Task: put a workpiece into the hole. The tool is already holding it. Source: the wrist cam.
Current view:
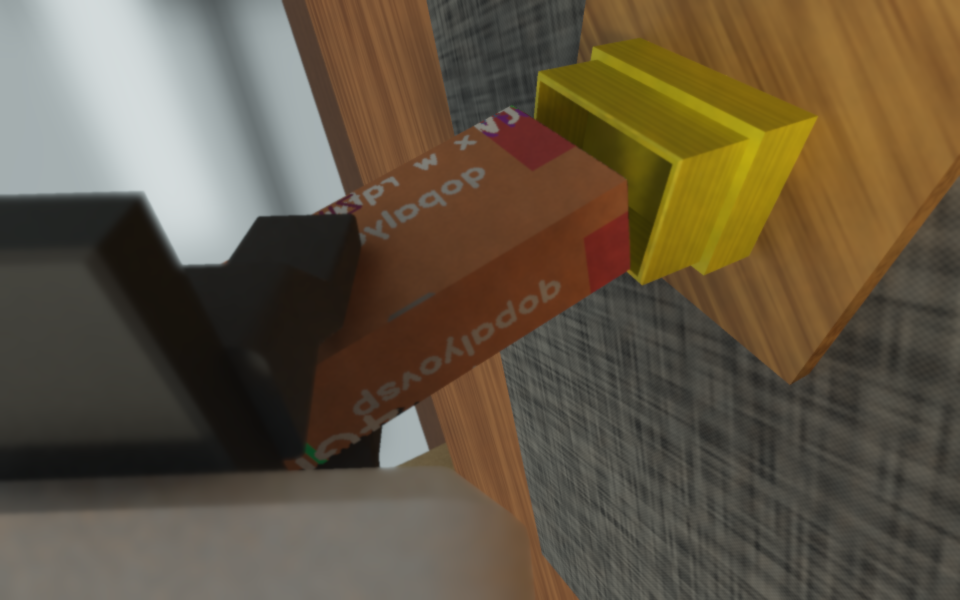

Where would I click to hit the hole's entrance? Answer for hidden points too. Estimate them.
(587, 175)
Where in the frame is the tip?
(572, 182)
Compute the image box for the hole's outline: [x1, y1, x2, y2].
[529, 80, 672, 276]
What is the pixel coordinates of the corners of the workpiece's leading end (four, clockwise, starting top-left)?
(517, 108), (627, 179), (630, 262), (533, 184)
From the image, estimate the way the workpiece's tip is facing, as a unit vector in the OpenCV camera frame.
[0.84, -0.51, 0.16]
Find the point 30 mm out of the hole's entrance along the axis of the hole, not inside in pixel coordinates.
(447, 217)
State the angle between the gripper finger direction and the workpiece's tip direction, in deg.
64
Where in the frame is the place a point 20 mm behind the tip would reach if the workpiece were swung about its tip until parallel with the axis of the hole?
(481, 209)
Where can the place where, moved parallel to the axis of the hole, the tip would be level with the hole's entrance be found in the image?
(584, 178)
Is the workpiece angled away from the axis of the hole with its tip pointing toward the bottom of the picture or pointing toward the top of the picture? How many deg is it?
13 deg up
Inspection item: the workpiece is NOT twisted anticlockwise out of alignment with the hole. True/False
False
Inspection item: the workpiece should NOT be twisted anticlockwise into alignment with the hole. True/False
True
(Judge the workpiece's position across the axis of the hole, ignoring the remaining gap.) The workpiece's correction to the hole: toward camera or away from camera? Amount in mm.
Toward camera, 1.2 mm.
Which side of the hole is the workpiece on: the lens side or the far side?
the far side
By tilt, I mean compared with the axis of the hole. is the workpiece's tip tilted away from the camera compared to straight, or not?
no
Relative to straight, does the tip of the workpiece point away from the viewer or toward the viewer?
toward
